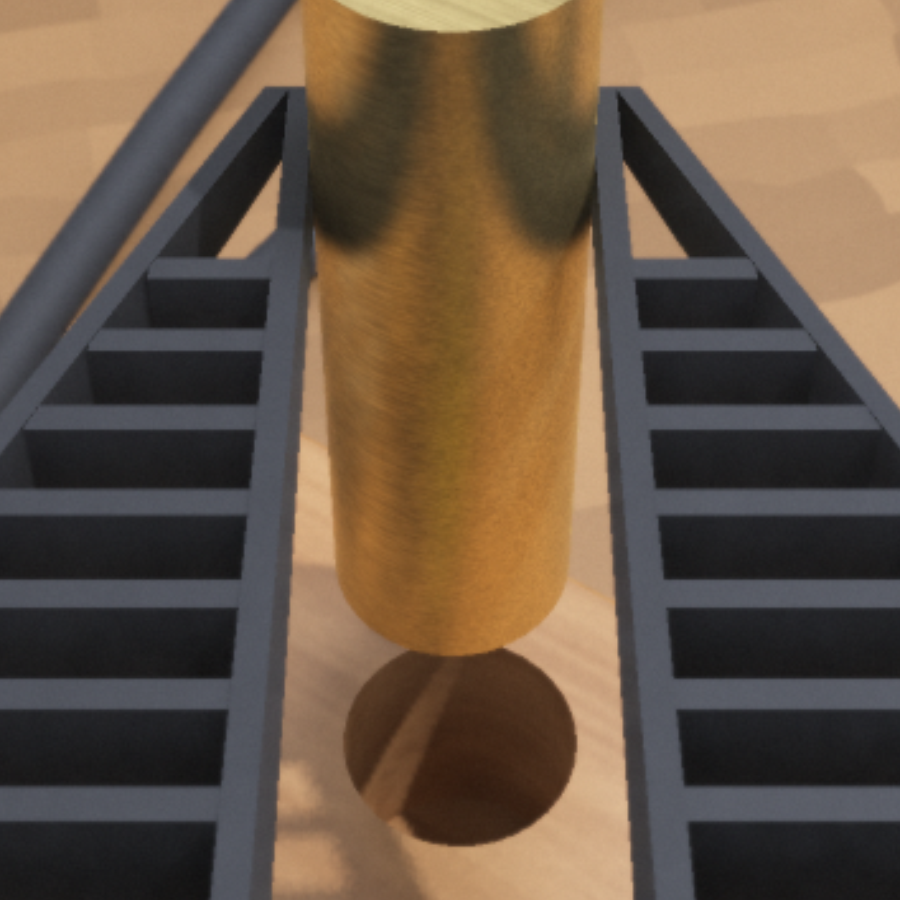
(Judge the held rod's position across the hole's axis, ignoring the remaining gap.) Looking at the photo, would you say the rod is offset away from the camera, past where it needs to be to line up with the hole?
Yes
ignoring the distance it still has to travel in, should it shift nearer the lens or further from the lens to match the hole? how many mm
nearer the lens, 5.9 mm
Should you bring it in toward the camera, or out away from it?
In toward the camera
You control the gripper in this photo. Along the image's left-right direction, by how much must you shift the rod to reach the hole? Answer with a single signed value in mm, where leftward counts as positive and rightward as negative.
-0.7 mm
